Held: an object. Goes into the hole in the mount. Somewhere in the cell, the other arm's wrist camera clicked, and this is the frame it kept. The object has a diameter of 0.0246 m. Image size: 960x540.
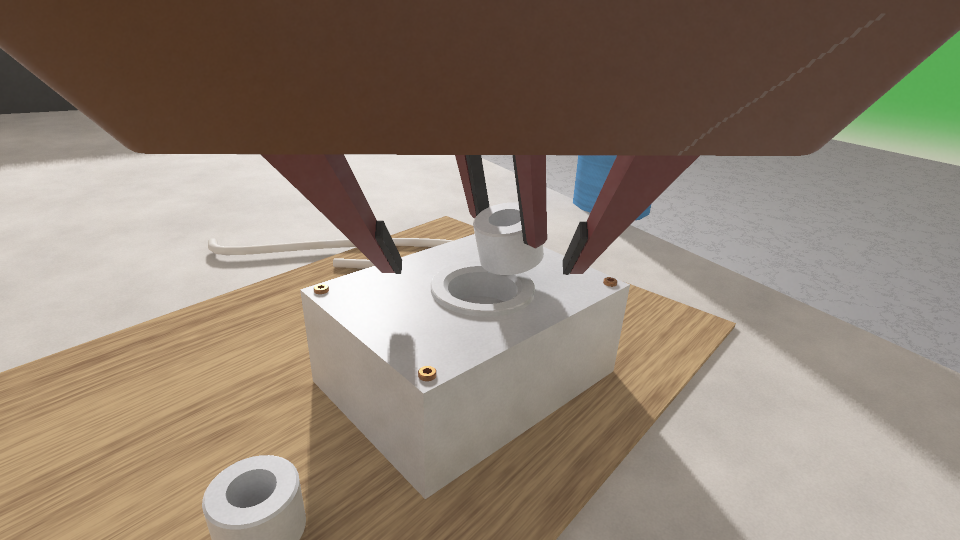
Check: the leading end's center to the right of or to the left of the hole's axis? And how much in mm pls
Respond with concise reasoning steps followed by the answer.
Leading end at (511, 256), hole at (483, 283)
Gap along the axis ≈ 7.1 mm
Pushed straight in, it lands at (510, 272)
Its miss has a component of 26.7 px to the right
Scale that way ≈ 2.63 px/mm
Offset = 26.7 / 2.63 = 10.2 mm
=> Right, 10.2 mm

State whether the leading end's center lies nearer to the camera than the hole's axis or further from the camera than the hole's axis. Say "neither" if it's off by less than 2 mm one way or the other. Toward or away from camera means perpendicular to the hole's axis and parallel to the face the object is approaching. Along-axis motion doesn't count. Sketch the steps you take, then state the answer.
Leading end at (511, 256), hole at (483, 283)
Gap along the axis ≈ 7.1 mm
Pushed straight in, it lands at (510, 272)
Its miss has a component of 12.5 px further from the camera
Scale that way ≈ 1.22 px/mm
Offset = 12.5 / 1.22 = 10.2 mm
=> Further

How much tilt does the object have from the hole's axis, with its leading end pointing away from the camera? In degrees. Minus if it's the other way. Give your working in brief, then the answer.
If it were straight, the object would be seen about 65° from end-on
It's seen about 57° from end-on
Its rear end leans 65 - 57 = 8° nearer to the camera, so its leading end points further from the camera
=> 8

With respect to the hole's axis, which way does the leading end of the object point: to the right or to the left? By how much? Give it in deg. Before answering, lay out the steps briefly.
Leading end at (511, 256)
10 mm back along its center line: (508, 233)
If it were straight, that would be at (513, 232)
The difference has a component of 4.9 px to the left
At about 2.69 px/mm, that's 4.9 / 2.69 = 1.8 mm
Its rear end leans asin(1.8 / 10) = 10° that way, so its leading end points to the right
=> Right, 10°

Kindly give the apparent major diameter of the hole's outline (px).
70 px

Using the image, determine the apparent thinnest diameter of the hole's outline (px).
33 px

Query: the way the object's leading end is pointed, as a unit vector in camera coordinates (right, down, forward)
[0.15, 0.81, 0.57]

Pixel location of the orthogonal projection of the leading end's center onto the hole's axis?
(483, 266)
